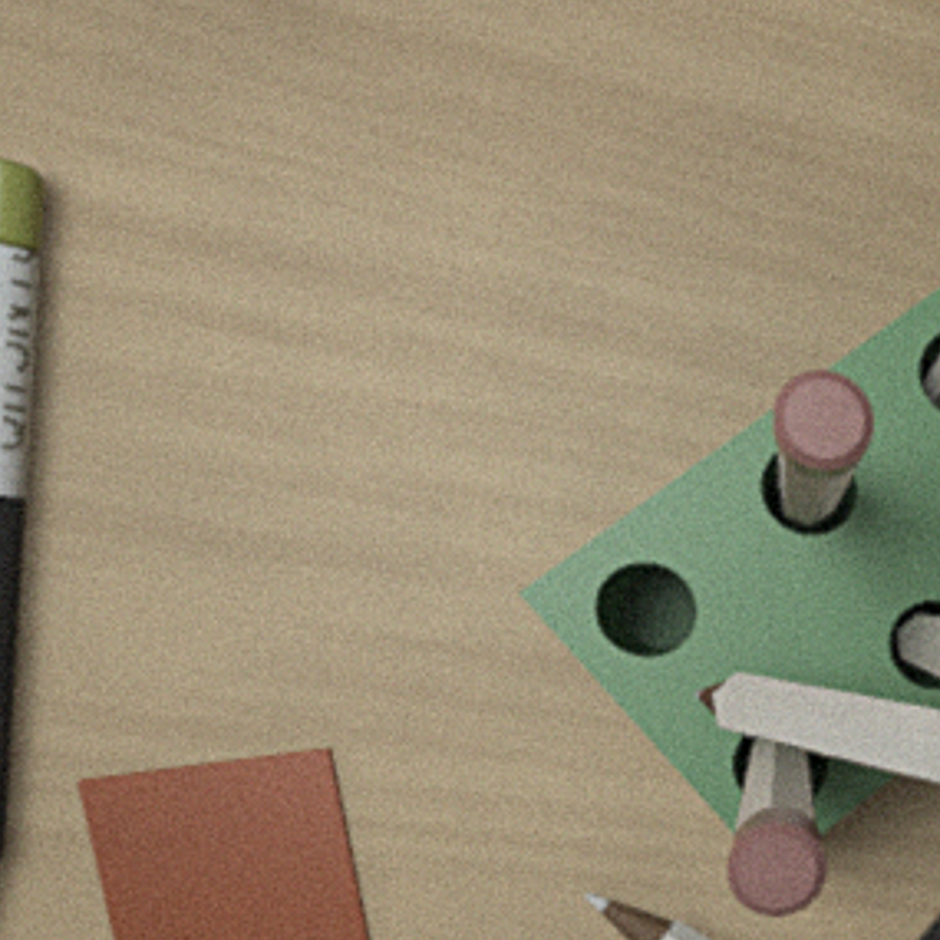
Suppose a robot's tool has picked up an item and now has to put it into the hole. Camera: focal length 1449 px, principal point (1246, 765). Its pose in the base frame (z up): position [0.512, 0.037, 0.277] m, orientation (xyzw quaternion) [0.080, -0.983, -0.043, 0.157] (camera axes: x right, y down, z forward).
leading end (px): (697, 694)
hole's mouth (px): (646, 609)
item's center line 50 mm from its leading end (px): (871, 732)
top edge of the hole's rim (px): (644, 561)
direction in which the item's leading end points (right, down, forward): [-0.70, -0.13, 0.71]
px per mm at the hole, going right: 7.2
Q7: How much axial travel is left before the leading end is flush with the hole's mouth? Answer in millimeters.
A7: Hard to tell when looking along the axis: roughly 0 to 18 mm. A look from the side would help.
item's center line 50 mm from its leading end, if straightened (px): (672, 721)
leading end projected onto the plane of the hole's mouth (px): (700, 690)
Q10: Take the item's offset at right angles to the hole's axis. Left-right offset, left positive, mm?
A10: -7.2 mm
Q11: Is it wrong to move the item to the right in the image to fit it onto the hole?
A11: Yes
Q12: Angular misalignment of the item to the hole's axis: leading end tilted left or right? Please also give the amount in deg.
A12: left, 27 degrees
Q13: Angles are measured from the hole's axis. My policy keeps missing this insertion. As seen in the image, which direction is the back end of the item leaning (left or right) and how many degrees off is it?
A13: Right, 27 degrees
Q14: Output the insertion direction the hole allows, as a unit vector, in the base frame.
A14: [0.00, 0.00, -1.00]
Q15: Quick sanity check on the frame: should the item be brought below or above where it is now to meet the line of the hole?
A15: Above
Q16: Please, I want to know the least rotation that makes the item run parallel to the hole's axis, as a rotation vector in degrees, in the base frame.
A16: [-2, 27, 0]
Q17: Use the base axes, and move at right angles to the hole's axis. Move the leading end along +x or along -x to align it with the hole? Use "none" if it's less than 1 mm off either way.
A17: +x
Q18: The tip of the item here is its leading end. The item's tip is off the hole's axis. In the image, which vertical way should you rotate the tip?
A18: Down
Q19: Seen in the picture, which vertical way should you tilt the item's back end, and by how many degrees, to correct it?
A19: Up, 3°
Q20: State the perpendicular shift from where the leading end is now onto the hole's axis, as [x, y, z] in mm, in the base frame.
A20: [9.2, -10.8, 0.0]
